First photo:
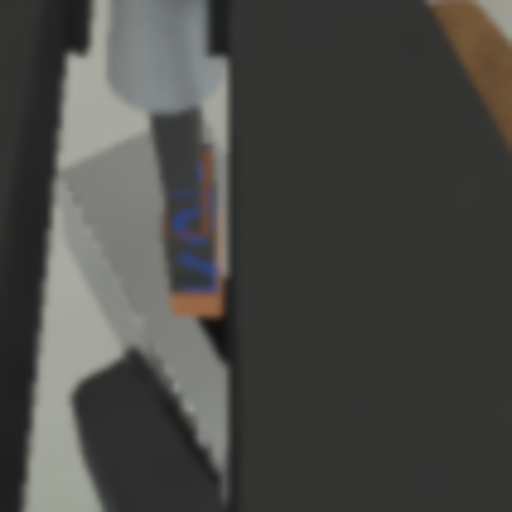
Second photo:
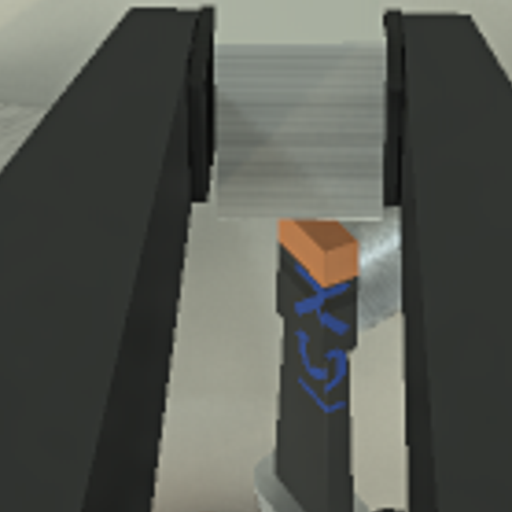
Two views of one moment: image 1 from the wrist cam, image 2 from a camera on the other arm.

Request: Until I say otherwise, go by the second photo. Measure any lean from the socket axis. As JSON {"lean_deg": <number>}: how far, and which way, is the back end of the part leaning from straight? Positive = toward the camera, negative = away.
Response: {"lean_deg": -9.2}
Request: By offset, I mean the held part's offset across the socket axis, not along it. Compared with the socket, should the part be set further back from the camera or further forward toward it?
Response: Further forward
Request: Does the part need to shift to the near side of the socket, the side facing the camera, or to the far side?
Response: near
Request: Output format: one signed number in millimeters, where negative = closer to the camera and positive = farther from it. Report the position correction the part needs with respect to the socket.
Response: -1.7
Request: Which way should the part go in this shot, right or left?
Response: It should go left.
